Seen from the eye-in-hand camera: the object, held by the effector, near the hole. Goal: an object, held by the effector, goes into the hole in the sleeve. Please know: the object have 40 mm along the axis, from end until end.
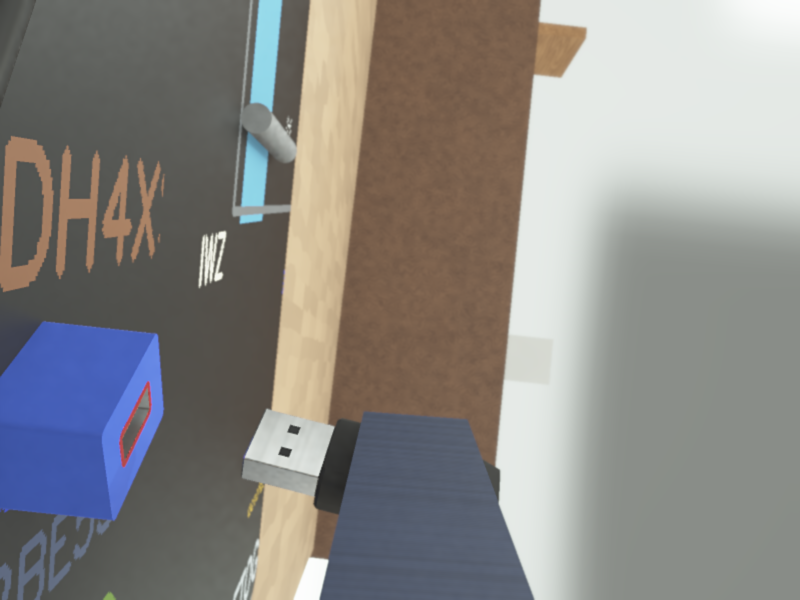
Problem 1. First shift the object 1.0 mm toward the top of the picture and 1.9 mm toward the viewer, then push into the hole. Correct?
No. Tilt the object's back end 8.2° toward the top of the picture, pivoting on its leading end. Then make that move, and slide it straight in.
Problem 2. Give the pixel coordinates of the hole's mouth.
(136, 422)
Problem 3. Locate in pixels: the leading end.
(253, 442)
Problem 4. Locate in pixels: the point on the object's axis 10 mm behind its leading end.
(313, 457)
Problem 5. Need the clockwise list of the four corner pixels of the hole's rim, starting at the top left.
(147, 386), (149, 409), (124, 461), (121, 438)
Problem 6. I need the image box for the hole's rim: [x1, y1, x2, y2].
[121, 386, 149, 461]
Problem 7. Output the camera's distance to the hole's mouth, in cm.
13.3 cm
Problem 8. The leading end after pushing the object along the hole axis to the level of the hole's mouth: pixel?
(138, 429)
